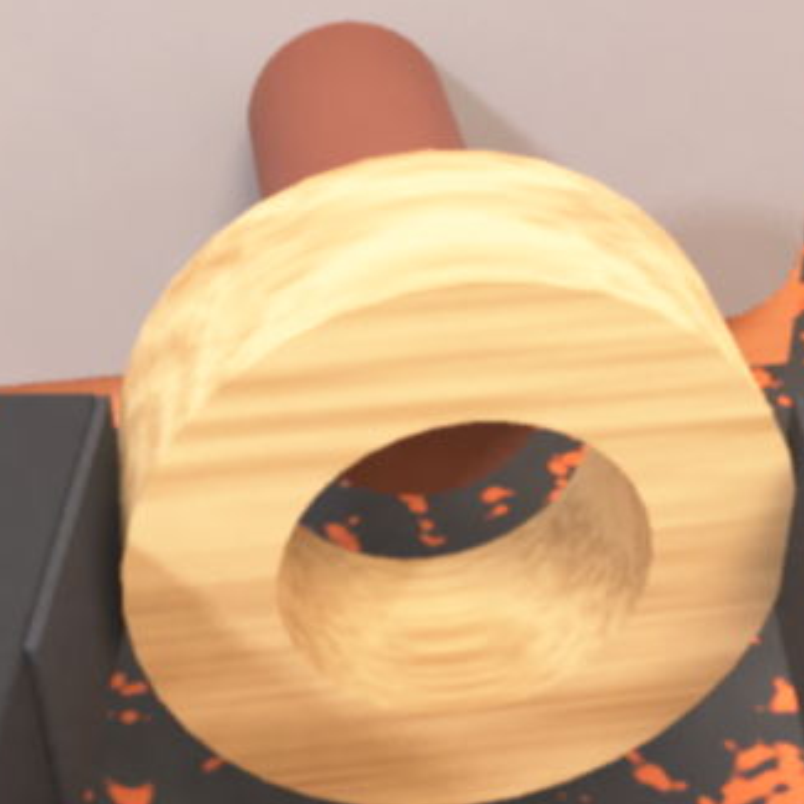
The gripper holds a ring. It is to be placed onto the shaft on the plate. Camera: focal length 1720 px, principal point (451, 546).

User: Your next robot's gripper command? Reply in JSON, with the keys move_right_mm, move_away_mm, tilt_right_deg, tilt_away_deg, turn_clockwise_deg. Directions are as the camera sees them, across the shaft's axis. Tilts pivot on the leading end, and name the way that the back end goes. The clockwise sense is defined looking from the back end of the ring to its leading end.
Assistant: {"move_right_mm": 0.5, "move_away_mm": -1.1, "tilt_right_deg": 0, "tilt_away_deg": 0, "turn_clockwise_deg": 0}

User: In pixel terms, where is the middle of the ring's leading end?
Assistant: (428, 428)

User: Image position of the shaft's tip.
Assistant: (425, 394)

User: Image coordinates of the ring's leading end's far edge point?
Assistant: (486, 639)

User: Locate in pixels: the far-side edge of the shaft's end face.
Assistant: (451, 490)

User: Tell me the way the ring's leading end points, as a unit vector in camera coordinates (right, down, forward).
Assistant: [-0.16, -0.63, 0.76]

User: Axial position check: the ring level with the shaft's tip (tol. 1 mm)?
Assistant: no

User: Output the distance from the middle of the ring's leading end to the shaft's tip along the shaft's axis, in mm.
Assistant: 3.2

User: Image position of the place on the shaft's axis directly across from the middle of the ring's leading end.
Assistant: (431, 416)

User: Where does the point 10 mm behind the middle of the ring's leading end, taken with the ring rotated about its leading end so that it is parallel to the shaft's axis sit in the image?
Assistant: (447, 500)

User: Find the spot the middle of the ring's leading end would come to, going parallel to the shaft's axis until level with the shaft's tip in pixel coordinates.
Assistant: (422, 406)

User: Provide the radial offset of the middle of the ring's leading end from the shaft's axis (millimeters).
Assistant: 1.2
